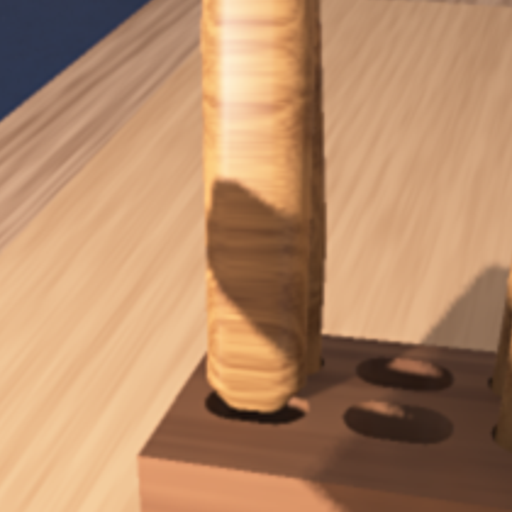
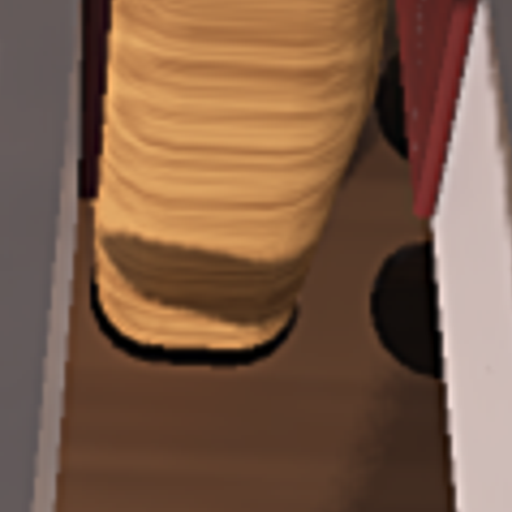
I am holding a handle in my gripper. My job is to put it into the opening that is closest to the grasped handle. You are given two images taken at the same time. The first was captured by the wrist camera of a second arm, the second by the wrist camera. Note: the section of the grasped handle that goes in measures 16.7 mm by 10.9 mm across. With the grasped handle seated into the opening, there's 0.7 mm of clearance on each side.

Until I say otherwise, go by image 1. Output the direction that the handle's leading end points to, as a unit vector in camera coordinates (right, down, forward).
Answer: [0.00, 0.94, 0.35]

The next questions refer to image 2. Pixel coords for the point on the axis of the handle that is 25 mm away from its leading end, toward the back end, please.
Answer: (208, 216)

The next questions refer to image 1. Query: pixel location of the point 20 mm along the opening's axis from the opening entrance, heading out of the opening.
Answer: (257, 295)

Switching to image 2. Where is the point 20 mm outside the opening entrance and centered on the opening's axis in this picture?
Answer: (211, 260)

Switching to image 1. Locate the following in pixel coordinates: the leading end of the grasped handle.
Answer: (256, 401)

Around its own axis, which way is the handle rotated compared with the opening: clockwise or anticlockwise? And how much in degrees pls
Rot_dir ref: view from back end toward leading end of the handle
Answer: 0.0°

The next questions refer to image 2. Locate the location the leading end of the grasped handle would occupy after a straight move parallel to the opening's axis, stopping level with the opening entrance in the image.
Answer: (196, 293)

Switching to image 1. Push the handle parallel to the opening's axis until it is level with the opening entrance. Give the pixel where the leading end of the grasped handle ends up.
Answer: (256, 404)

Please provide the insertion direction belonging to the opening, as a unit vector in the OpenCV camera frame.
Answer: [0.00, 0.90, 0.44]

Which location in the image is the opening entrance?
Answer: (256, 404)

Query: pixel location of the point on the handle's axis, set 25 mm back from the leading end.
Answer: (257, 258)

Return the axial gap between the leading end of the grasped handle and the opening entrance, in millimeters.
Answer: 0.5

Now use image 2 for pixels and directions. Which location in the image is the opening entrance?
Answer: (195, 293)

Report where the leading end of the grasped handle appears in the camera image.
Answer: (196, 292)

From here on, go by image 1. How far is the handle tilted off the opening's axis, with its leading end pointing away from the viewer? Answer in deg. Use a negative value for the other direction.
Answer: -5.8

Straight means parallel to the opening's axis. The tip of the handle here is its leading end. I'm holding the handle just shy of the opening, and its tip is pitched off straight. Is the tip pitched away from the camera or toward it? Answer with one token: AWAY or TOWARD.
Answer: TOWARD

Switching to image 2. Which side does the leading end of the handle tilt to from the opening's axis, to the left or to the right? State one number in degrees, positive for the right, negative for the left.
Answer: 1.4
